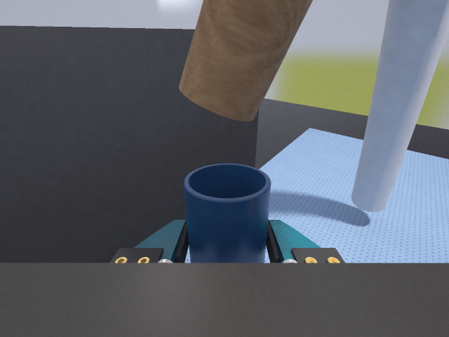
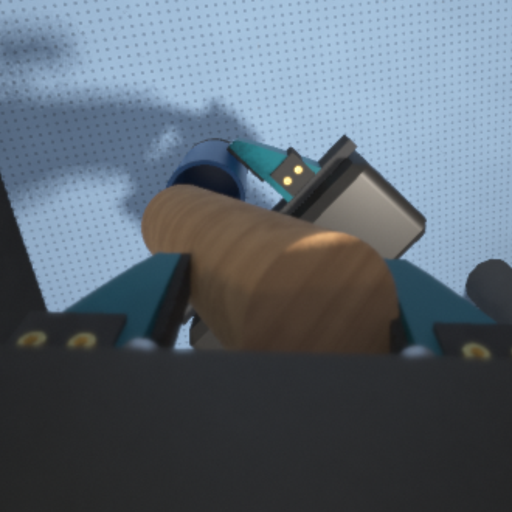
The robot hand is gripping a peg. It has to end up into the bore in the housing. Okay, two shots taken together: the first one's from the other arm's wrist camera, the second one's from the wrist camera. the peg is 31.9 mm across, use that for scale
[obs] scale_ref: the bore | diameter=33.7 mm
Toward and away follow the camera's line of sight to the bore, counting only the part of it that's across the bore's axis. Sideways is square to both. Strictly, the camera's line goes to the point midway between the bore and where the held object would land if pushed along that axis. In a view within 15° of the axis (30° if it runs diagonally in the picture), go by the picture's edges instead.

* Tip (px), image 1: (218, 101)
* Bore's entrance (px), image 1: (227, 178)
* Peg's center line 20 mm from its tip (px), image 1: (238, 48)
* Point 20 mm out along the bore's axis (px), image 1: (227, 133)
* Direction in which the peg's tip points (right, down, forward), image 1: [-0.39, 0.79, 0.48]
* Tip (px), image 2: (182, 224)
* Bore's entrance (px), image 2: (204, 199)
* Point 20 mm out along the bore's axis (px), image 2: (199, 213)
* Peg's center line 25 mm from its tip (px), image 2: (197, 234)
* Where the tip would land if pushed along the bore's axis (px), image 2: (193, 199)
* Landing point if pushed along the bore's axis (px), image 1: (219, 174)
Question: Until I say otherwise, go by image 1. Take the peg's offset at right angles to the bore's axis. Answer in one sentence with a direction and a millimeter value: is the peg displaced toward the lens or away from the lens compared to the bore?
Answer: It is displaced 4.1 mm away from the lens.
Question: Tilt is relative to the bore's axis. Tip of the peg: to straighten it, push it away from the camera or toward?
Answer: Toward
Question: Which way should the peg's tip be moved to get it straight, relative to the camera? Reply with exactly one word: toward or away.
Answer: toward
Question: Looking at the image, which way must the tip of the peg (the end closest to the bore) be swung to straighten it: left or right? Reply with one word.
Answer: right
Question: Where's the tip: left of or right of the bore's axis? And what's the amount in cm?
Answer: 0.35 cm left
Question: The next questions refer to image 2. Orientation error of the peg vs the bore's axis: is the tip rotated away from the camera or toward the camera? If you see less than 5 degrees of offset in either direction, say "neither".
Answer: Away
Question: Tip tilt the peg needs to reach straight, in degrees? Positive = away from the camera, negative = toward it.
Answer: -19°
